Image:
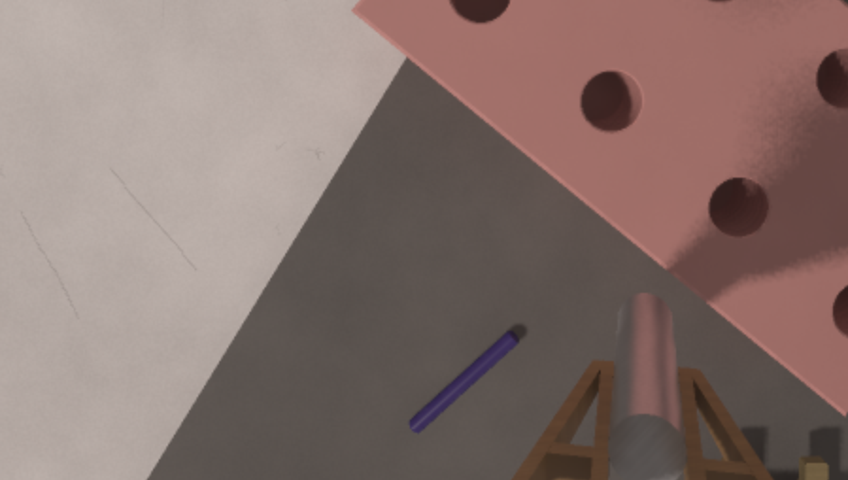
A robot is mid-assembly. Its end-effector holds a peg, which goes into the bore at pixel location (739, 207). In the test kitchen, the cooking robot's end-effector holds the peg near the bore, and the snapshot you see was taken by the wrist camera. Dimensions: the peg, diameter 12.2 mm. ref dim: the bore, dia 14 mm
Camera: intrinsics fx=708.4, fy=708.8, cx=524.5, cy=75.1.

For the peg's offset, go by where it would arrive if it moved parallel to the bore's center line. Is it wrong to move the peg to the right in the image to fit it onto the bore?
No

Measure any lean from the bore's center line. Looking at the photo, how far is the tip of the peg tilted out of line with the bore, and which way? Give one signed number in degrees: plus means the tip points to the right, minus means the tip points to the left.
12°

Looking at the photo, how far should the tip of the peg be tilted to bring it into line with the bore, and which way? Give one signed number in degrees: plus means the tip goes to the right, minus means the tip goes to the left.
-12°

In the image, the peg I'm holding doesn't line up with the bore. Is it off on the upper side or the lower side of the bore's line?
lower
